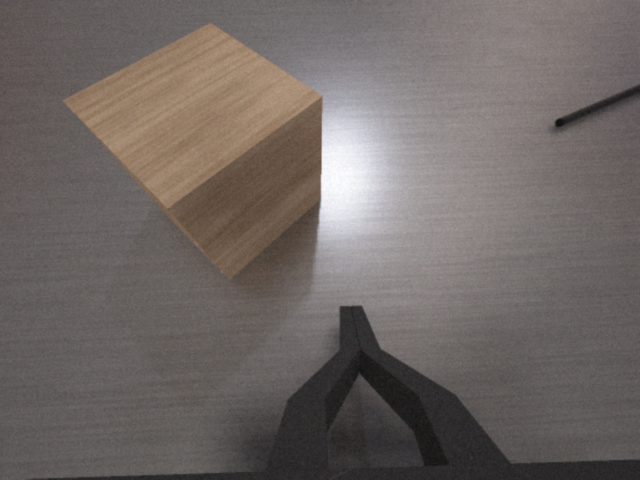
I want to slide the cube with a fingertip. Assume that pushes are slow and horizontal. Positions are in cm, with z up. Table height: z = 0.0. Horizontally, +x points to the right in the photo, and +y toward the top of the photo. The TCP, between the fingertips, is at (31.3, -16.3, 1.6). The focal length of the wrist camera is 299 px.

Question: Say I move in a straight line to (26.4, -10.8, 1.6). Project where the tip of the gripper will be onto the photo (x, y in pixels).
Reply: (242, 200)

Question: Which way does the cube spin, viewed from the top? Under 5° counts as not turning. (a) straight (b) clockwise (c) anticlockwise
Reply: a

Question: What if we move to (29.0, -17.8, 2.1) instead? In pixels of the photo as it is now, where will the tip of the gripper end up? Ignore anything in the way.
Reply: (290, 356)
